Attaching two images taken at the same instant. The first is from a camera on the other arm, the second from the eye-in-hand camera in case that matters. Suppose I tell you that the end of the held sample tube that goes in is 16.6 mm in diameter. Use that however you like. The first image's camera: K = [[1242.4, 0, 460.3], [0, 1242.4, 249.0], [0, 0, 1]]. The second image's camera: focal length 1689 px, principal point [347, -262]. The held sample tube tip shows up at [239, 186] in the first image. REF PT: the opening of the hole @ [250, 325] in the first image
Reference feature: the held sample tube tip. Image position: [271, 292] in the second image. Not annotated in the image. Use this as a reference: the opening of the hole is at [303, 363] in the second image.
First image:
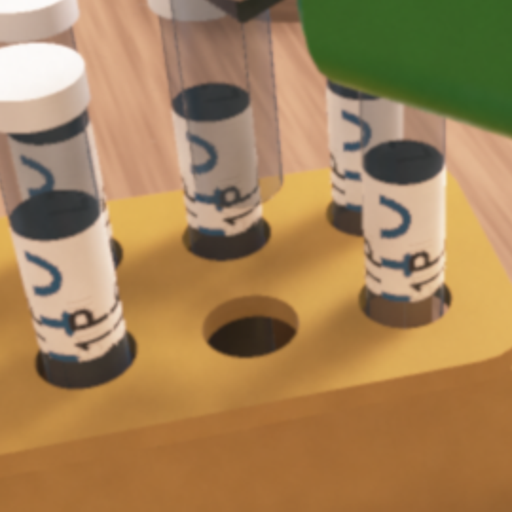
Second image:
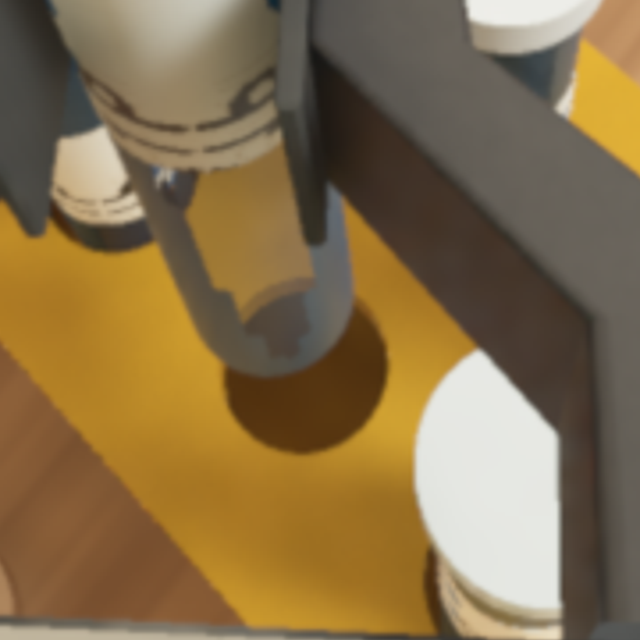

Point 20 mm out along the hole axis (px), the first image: [242, 249]
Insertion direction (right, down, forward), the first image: [-0.02, 0.80, 0.60]
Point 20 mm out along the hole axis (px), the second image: [290, 318]
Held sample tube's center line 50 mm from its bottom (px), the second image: [217, 103]
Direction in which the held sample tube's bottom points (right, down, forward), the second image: [0.04, 0.56, 0.83]
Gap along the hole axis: 36 mm
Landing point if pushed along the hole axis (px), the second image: [298, 378]
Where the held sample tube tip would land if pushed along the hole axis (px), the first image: [255, 330]

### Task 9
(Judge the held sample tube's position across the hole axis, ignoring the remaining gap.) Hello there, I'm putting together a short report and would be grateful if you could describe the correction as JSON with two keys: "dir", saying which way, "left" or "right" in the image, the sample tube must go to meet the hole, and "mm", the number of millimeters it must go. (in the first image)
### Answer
{"dir": "left", "mm": 1}

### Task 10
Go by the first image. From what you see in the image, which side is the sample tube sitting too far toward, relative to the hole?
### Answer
The right

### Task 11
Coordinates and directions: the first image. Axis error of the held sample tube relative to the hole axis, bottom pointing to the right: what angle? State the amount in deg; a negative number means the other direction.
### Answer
0.1

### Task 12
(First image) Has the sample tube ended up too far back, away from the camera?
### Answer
No

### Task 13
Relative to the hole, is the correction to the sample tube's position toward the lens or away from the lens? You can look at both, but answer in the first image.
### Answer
Away from the lens

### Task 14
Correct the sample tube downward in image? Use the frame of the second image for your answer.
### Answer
No
